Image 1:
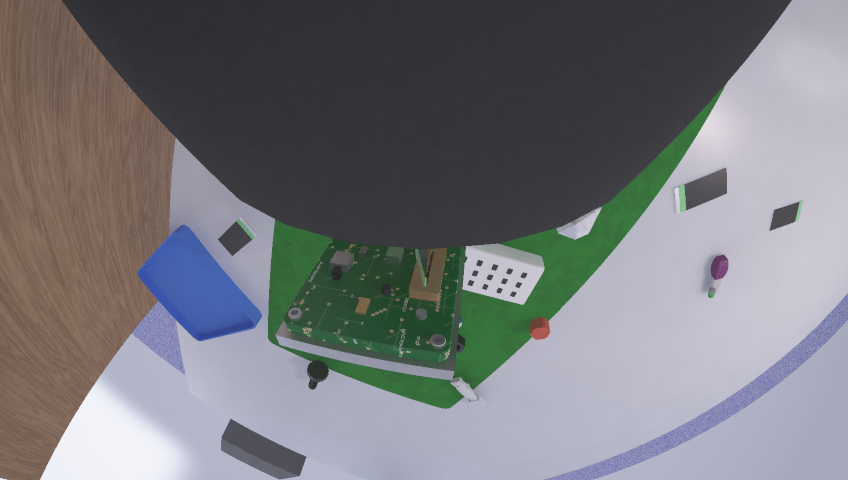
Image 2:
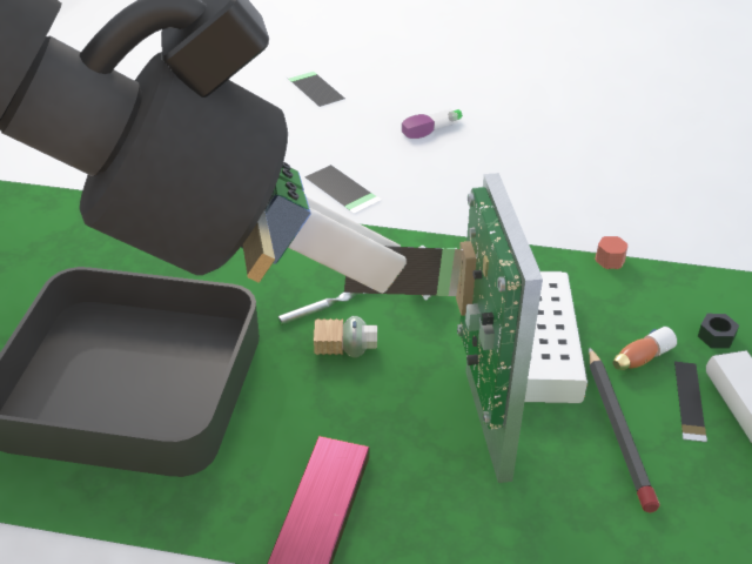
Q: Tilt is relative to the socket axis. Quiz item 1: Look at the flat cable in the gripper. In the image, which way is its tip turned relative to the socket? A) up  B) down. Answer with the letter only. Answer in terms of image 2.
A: B
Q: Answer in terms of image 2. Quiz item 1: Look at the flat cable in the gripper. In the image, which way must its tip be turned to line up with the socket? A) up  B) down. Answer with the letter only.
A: A
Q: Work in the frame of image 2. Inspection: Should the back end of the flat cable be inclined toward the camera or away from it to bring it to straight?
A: The back end should be inclined 5.8° away from the camera.
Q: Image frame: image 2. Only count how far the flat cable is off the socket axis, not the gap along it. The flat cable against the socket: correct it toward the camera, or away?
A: away
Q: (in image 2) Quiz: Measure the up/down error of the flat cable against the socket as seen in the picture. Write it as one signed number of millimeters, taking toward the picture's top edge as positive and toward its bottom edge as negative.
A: +3 mm
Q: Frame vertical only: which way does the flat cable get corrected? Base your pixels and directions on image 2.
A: Toward the bottom
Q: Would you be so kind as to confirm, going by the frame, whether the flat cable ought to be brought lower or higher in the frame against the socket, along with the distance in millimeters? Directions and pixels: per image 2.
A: Lower, 3 mm
